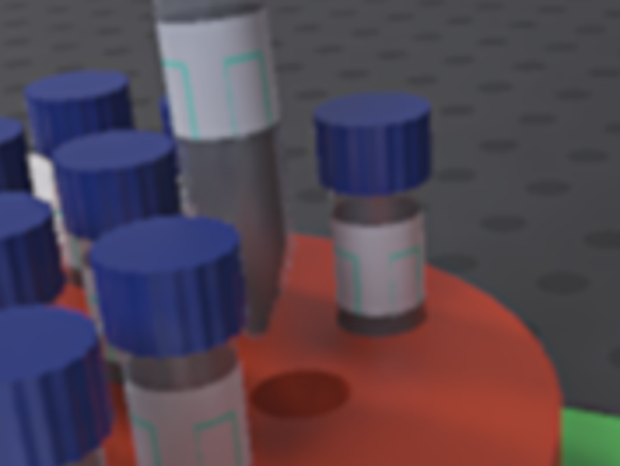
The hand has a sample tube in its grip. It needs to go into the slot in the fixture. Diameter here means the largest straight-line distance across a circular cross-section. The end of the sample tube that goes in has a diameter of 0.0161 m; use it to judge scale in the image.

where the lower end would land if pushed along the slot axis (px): (263, 383)
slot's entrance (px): (300, 393)

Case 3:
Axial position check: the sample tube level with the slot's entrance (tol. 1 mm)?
no

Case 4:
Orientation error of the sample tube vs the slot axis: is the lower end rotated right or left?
right

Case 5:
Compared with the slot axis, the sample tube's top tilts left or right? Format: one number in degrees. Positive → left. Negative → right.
+2
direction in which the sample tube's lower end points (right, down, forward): [0.12, 0.89, 0.44]

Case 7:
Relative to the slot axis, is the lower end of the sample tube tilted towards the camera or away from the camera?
towards
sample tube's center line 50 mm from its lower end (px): (213, 26)
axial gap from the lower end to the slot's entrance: 9.1 mm
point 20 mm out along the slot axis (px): (290, 283)
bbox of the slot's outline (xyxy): [249, 369, 351, 419]
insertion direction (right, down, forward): [0.07, 0.87, 0.50]

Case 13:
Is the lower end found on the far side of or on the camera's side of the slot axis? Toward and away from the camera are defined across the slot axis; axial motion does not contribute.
far side

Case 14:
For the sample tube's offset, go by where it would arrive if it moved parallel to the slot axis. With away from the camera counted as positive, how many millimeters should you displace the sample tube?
-4.9 mm
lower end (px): (258, 335)
